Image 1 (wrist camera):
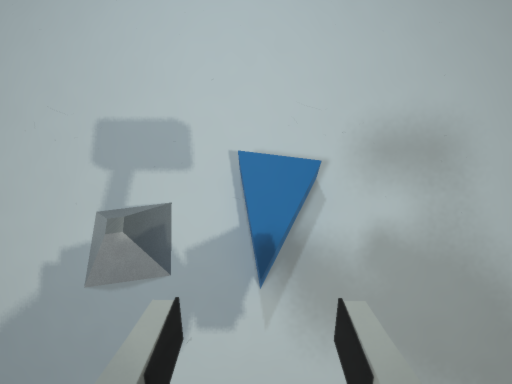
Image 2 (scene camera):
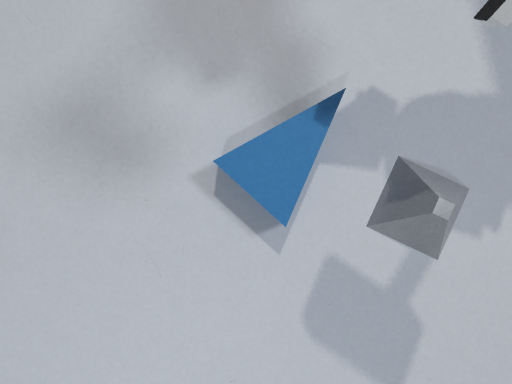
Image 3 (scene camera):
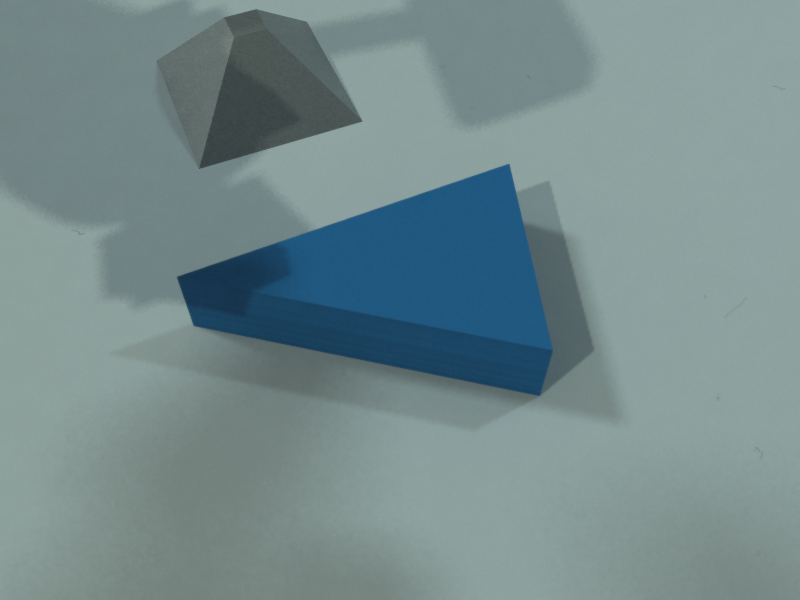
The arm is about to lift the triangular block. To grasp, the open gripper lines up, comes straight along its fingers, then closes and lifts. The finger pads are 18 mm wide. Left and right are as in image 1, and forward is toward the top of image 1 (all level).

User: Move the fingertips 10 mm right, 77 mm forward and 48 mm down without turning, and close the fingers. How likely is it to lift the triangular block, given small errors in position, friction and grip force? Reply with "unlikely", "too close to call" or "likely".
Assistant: unlikely

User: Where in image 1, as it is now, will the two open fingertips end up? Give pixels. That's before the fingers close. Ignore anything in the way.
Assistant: (232, 194) and (317, 194)

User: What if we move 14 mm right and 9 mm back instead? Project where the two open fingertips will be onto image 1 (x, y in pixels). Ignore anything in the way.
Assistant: (220, 346) and (382, 348)

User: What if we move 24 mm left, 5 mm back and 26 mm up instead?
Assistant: (59, 324) and (264, 326)

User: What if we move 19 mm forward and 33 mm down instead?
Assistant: (202, 284) and (313, 285)

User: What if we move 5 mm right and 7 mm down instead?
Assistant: (200, 320) and (345, 321)

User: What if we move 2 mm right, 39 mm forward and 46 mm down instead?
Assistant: (213, 253) and (309, 254)

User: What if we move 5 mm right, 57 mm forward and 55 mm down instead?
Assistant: (222, 228) and (309, 228)
